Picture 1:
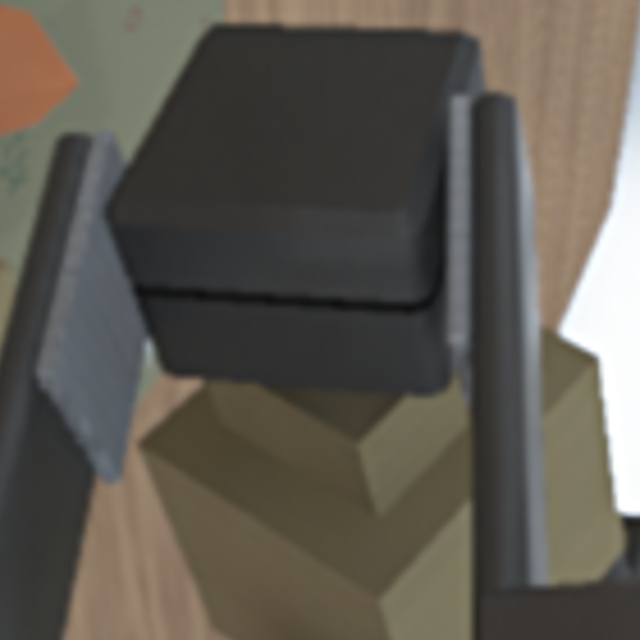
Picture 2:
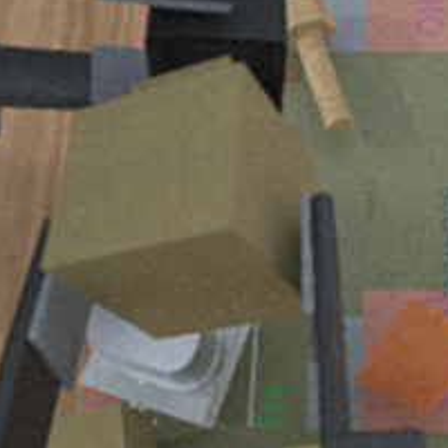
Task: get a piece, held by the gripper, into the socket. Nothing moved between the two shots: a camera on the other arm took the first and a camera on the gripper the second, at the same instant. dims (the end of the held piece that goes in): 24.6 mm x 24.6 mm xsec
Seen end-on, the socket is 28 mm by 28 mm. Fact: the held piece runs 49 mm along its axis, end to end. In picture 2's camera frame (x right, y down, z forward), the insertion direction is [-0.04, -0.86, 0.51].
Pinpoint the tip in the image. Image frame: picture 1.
[353, 330]
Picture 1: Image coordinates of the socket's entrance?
[338, 276]
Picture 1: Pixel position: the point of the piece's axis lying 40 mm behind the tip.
[410, 548]
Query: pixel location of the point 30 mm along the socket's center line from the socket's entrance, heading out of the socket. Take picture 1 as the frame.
[380, 445]
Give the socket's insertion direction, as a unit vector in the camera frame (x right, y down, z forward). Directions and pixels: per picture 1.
[-0.08, -0.78, -0.62]
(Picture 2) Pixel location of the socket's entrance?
[218, 84]
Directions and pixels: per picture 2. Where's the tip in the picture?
[207, 101]
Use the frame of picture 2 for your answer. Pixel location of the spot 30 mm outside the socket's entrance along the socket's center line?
[212, 191]
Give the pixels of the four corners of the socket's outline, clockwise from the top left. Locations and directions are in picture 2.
[152, 40], [279, 46], [274, 121], [163, 117]
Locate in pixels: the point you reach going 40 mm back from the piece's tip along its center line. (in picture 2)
[192, 253]
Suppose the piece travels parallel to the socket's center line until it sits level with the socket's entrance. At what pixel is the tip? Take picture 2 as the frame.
[208, 80]
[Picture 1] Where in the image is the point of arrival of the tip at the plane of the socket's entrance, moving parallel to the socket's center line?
[343, 291]
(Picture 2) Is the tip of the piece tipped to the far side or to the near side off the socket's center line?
Far side
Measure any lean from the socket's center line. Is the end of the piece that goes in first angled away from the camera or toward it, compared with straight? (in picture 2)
away
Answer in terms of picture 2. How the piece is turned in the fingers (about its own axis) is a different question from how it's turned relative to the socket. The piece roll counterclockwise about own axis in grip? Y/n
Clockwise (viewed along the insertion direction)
Yes
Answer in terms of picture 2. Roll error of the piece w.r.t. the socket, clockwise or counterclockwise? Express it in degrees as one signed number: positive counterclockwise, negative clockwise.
28
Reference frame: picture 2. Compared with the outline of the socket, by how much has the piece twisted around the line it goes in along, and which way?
Anticlockwise, 28°.
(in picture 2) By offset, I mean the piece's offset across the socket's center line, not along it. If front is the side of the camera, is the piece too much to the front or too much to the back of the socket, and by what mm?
Too much to the front, 1.0 mm.
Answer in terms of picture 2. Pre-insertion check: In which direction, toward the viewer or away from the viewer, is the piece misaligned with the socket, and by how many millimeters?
Toward the viewer, 1.0 mm
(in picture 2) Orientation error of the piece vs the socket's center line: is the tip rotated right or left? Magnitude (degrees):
Right, 2°
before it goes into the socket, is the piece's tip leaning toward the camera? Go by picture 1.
no
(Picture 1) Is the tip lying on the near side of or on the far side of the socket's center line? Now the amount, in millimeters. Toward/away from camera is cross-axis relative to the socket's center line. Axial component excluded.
Near side, 2.5 mm
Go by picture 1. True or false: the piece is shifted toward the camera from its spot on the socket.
True
